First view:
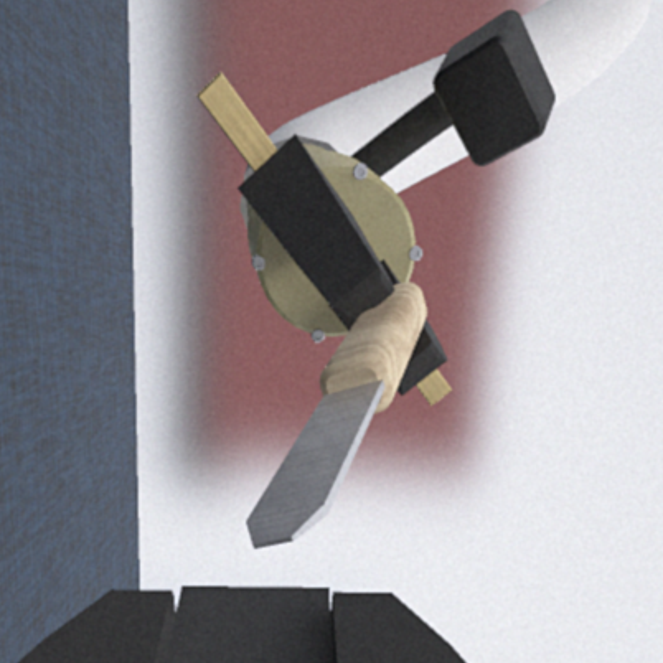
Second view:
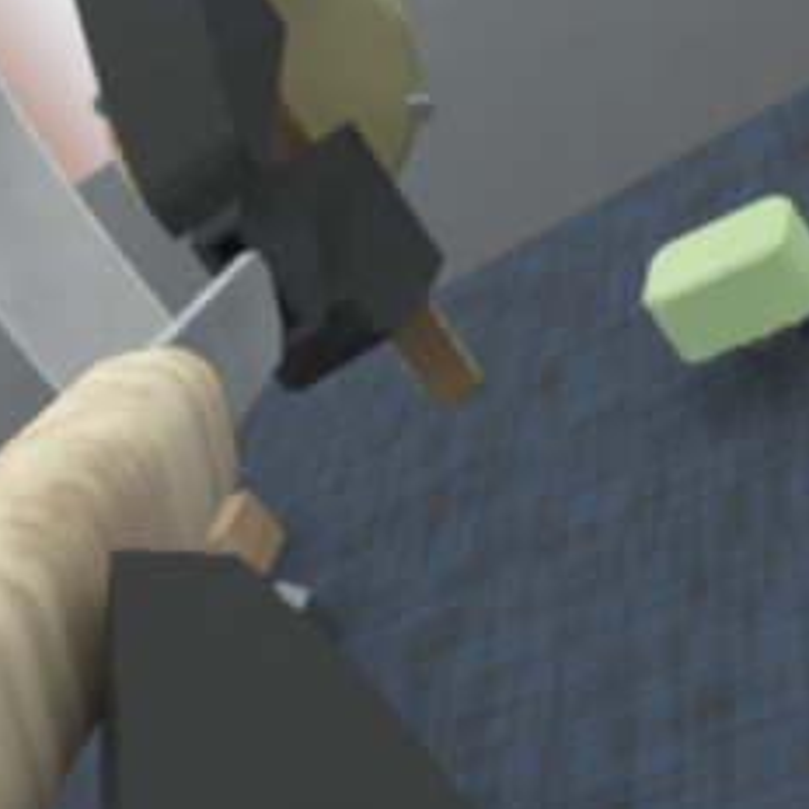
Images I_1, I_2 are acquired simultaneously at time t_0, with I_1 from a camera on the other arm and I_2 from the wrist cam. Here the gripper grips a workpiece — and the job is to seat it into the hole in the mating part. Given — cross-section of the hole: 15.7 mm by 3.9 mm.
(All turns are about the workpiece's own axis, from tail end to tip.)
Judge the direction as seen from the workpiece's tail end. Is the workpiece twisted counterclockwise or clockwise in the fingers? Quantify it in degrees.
Counterclockwise, 17°

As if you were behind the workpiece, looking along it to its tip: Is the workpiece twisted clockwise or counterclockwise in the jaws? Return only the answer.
Counterclockwise
